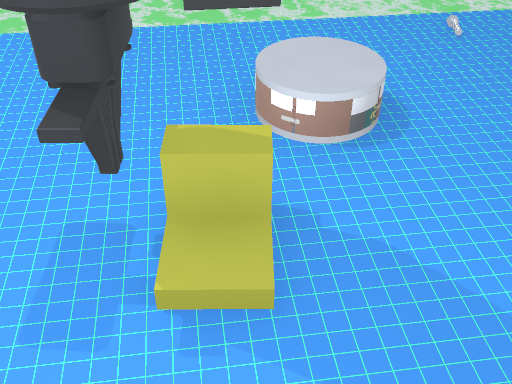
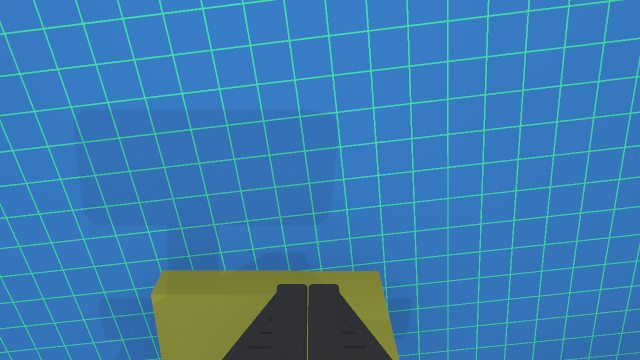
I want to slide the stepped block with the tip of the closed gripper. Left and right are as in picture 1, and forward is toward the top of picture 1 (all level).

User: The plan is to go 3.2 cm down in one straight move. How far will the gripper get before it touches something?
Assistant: All the way
